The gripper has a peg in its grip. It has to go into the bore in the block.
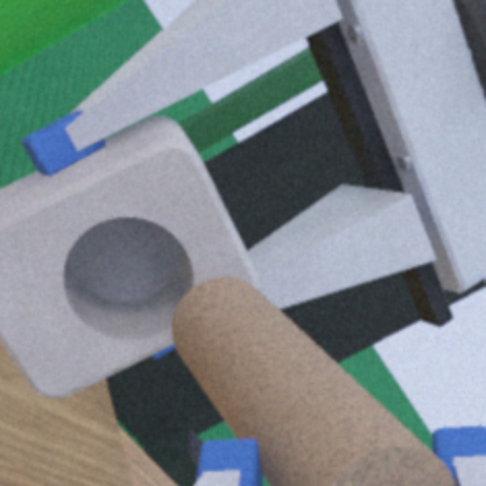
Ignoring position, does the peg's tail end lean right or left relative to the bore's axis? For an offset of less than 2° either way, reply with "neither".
Right

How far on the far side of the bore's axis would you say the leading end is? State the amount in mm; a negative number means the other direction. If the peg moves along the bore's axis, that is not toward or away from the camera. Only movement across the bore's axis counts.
11.6

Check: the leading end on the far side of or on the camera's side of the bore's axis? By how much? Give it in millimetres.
Far side, 11.6 mm
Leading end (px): (222, 326)
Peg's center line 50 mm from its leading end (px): (300, 416)
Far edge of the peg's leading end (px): (234, 371)
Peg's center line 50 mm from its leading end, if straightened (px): (262, 422)
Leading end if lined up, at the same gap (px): (132, 296)
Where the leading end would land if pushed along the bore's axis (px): (215, 309)
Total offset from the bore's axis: 19.7 mm
